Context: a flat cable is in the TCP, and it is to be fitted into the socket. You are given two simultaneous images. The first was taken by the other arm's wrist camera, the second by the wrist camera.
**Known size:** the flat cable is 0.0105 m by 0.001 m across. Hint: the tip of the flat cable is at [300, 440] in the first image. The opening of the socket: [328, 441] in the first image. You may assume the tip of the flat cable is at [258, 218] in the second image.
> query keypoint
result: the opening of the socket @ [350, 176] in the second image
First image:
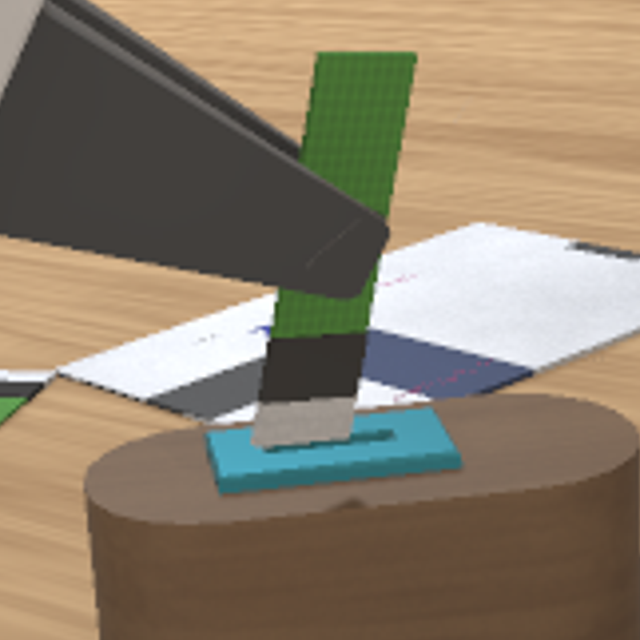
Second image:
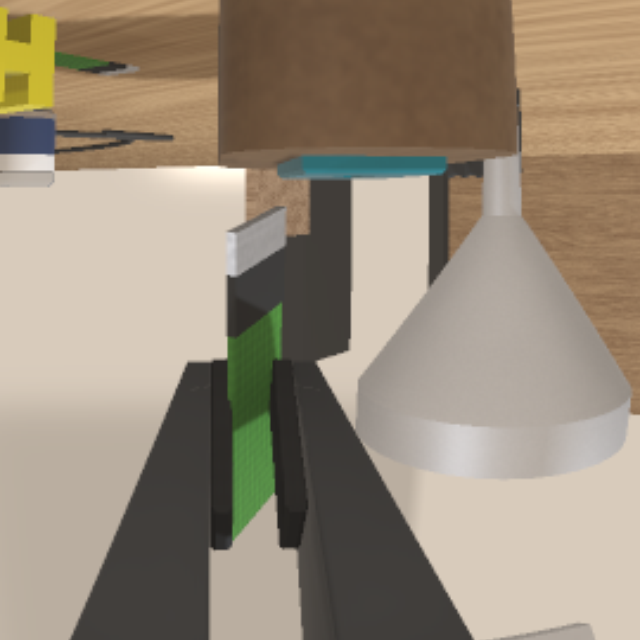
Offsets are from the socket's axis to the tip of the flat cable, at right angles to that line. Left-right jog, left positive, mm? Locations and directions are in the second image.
-8.9 mm
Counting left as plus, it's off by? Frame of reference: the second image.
8.9 mm
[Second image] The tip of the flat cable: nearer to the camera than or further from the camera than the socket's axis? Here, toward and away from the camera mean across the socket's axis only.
Nearer
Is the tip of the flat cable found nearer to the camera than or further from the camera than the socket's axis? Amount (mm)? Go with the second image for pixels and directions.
Nearer, 4.9 mm
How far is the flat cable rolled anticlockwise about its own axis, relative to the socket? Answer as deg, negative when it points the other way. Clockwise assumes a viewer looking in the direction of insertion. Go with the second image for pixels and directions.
30
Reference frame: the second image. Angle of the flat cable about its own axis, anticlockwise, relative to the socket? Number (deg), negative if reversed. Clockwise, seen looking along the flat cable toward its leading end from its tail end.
30
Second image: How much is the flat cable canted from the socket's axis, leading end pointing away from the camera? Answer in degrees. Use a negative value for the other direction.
-13
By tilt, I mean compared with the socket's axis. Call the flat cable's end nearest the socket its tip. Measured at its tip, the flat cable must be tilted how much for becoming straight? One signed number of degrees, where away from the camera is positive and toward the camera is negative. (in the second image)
+13°
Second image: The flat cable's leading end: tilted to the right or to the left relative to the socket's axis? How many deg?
Right, 1°
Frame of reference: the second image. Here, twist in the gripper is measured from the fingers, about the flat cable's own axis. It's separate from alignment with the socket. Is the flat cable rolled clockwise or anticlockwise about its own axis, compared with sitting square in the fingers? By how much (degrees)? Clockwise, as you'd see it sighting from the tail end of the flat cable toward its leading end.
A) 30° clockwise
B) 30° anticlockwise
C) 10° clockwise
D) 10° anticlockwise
B
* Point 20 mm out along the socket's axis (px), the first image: [315, 234]
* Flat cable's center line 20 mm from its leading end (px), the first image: [338, 223]
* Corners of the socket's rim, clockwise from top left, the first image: [264, 444], [389, 430], [393, 438], [267, 452]
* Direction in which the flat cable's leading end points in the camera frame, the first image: [-0.10, 0.93, 0.35]
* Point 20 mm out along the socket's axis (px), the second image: [347, 373]
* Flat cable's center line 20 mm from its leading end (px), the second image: [255, 405]
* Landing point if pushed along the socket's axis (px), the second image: [258, 175]
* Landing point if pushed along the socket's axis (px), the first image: [303, 482]
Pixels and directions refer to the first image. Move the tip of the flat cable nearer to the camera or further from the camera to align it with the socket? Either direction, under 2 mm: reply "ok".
Further
